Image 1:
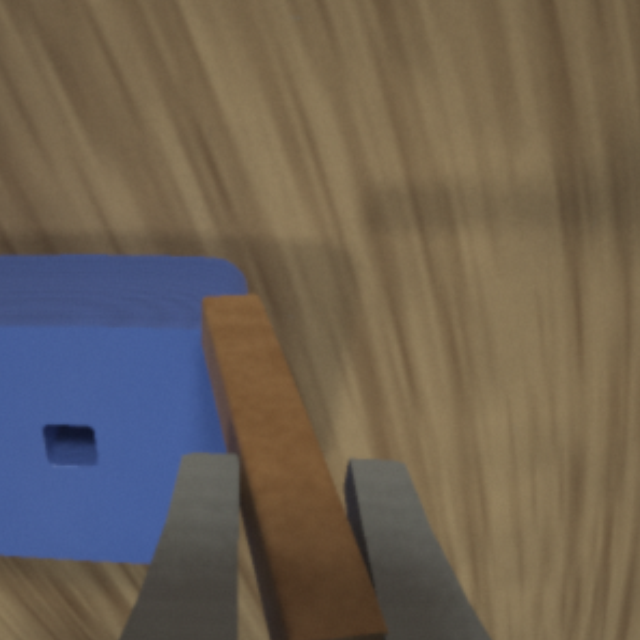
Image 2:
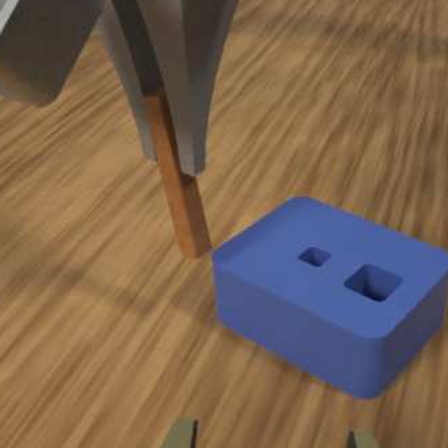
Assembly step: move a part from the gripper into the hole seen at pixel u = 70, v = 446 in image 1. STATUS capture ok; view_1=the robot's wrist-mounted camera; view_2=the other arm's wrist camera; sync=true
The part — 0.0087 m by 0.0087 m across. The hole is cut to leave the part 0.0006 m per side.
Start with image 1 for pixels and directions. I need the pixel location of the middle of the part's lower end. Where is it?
(230, 321)
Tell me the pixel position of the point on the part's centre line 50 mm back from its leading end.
(309, 580)
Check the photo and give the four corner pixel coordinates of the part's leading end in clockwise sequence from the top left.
(201, 296), (260, 294), (257, 344), (201, 347)
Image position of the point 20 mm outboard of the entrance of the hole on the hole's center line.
(48, 522)
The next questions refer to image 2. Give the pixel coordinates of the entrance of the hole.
(315, 256)
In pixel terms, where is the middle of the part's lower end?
(196, 251)
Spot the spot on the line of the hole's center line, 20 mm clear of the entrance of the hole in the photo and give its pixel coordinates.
(315, 210)
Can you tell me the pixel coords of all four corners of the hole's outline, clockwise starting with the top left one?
(296, 257), (312, 245), (333, 254), (317, 267)
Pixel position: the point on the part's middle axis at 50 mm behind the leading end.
(165, 120)
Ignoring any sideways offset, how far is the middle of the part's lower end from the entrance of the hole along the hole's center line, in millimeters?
7.8 mm
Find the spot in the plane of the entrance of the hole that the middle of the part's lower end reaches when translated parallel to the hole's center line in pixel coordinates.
(198, 268)
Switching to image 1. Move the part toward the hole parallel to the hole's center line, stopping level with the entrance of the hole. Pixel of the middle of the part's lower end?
(231, 297)
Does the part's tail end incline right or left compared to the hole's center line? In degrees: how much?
Right, 9°
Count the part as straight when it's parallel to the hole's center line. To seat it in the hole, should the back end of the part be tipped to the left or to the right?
left
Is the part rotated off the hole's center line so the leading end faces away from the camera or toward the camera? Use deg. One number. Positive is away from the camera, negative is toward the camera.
2
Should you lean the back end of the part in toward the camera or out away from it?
away
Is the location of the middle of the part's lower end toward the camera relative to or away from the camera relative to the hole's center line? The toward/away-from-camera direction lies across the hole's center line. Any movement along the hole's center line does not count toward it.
Toward
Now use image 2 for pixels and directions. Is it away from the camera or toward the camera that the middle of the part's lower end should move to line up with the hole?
Away
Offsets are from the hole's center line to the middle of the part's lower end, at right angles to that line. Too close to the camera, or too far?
Too close.
